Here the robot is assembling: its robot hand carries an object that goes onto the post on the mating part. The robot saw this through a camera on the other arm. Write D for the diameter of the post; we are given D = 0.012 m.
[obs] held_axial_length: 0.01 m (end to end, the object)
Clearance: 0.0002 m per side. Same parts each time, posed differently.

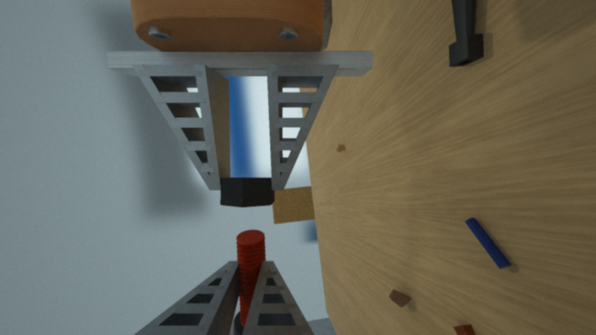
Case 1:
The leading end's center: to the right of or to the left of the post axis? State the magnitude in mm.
0.0 mm

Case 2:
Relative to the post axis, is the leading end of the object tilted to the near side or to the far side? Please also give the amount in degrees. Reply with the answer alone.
12.4 degrees to the near side

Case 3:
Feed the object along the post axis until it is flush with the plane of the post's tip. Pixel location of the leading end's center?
(250, 235)

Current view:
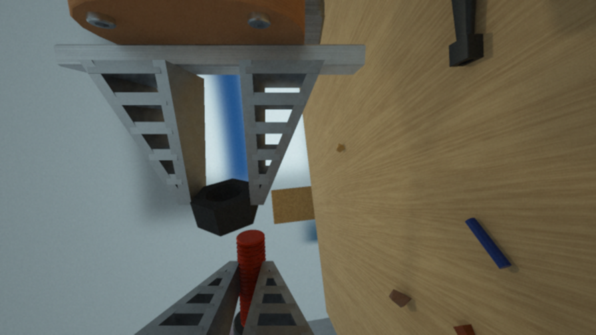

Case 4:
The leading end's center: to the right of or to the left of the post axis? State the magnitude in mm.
7.3 mm left

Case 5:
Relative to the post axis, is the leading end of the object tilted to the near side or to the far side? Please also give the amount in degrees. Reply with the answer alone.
10.2 degrees to the far side

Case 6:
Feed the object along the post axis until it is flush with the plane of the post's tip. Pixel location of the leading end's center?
(231, 246)

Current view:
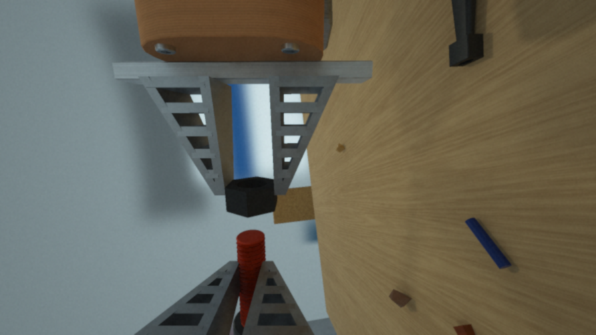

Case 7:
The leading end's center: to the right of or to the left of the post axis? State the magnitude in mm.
1.6 mm right

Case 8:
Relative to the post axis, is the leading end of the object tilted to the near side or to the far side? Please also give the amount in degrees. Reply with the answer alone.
1.6 degrees to the far side

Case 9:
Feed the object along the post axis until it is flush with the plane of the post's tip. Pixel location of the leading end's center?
(254, 230)
